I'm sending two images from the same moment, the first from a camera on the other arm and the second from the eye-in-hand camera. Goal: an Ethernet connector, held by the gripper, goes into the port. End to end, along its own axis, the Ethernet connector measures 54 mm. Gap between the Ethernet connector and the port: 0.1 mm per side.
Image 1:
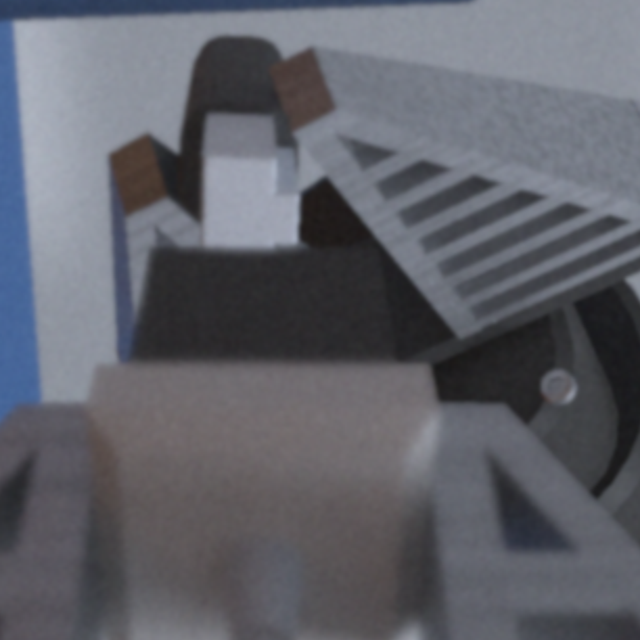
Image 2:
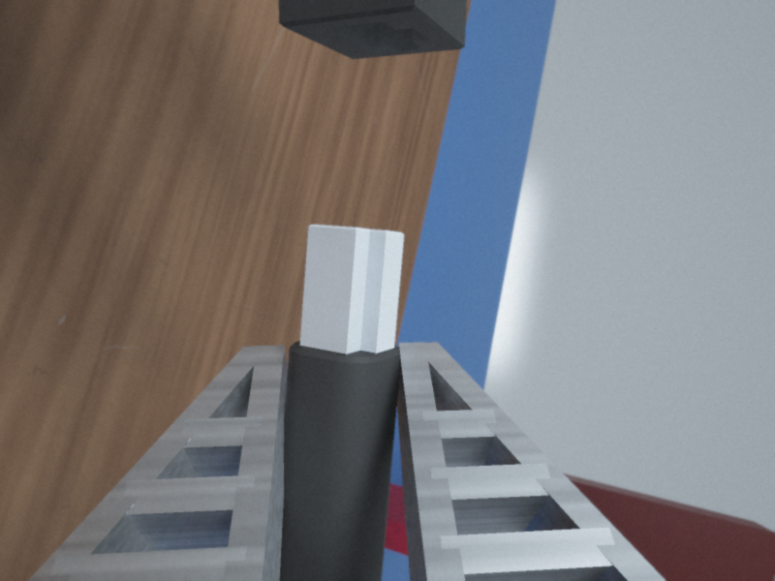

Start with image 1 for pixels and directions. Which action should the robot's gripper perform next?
Tilt the Ethernet connector's tail end 7° toward the camera, pivoting on its tip. Shift the Ethernet connector 2.4 mm right. Then guide it straight in.
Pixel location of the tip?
(237, 217)
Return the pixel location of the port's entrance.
(263, 344)
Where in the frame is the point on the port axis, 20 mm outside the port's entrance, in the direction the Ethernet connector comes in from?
(264, 225)
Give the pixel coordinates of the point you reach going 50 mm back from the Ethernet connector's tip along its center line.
(239, 90)
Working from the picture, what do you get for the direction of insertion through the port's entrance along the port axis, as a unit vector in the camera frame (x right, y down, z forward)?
[0.03, 0.50, -0.87]
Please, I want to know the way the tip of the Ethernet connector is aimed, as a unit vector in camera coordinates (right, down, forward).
[0.05, 0.39, -0.92]
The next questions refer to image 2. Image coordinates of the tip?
(356, 229)
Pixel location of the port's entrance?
(377, 39)
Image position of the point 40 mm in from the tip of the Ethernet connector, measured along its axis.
(332, 530)
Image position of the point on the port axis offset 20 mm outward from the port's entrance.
(375, 209)
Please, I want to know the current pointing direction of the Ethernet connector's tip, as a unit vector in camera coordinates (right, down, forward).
[0.08, -0.99, -0.08]
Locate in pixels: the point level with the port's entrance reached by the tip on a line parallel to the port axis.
(358, 40)
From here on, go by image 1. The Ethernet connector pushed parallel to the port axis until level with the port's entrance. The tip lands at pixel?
(231, 349)
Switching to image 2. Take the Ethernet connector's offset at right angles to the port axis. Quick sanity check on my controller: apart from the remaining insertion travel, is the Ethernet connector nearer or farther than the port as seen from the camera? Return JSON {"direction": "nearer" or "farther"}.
{"direction": "farther"}
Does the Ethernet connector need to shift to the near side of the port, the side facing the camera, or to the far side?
near
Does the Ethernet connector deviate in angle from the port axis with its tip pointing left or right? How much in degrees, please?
Right, 4°
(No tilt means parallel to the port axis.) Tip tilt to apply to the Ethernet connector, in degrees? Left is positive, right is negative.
+4°
